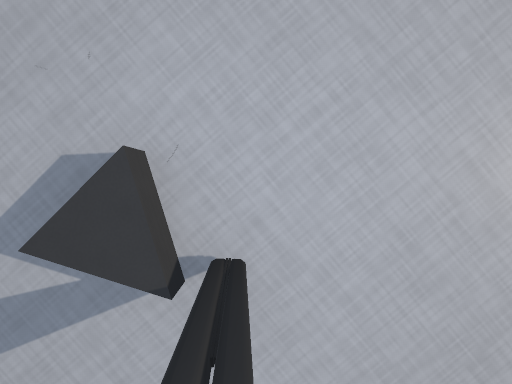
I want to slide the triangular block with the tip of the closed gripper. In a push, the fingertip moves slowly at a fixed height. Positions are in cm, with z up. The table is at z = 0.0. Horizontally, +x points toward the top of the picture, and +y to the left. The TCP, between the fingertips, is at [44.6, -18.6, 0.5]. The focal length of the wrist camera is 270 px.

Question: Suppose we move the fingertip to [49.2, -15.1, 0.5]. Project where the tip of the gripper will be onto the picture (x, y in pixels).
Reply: [134, 140]

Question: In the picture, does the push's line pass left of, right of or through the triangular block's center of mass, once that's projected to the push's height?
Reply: Right of it

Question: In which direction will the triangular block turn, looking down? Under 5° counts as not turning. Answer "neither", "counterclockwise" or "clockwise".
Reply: counterclockwise
